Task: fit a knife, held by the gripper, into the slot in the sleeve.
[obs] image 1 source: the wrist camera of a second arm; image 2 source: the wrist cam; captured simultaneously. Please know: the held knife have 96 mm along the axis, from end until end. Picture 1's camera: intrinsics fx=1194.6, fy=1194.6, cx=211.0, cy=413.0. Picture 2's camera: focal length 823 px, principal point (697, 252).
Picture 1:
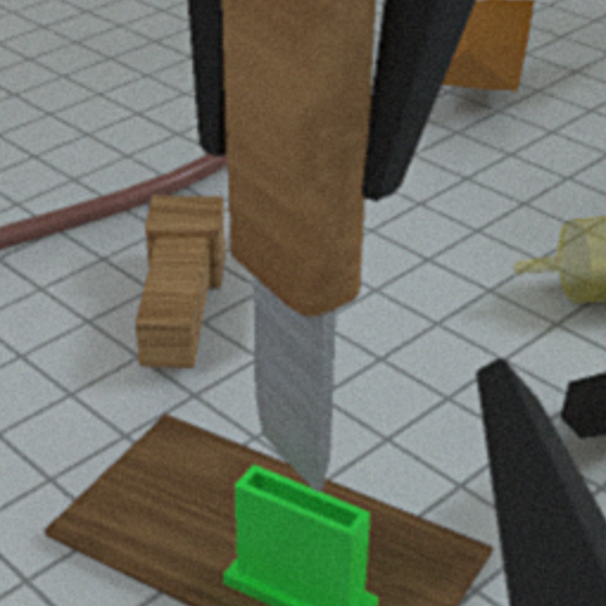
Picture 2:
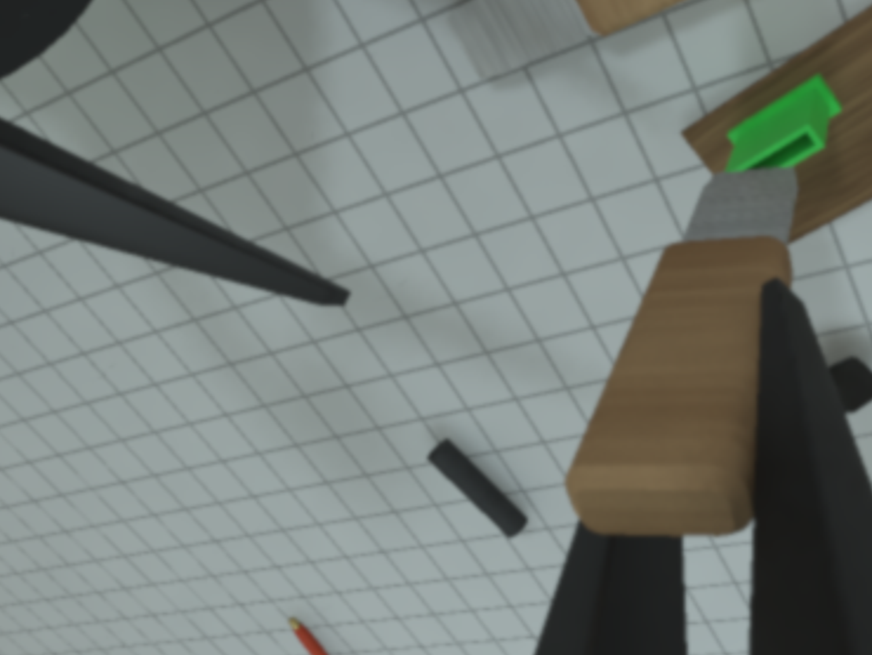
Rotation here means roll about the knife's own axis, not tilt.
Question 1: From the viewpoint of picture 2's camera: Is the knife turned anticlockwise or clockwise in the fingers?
Clockwise
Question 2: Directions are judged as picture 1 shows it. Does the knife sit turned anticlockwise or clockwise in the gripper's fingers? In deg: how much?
27° clockwise
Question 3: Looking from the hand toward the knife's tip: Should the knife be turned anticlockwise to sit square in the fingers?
Yes
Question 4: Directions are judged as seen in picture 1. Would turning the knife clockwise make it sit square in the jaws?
No
